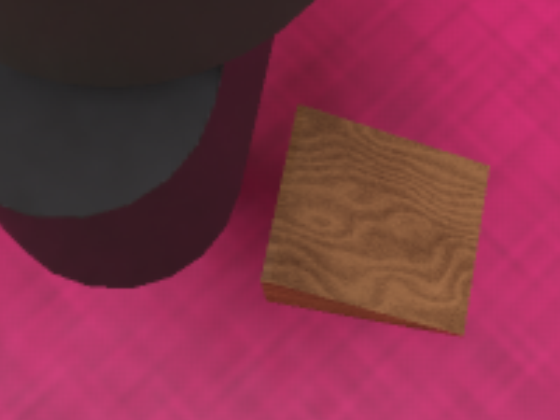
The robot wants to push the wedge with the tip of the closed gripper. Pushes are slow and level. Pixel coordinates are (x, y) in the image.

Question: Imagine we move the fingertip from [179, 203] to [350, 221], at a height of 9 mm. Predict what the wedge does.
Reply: It slides along with almost no turn.
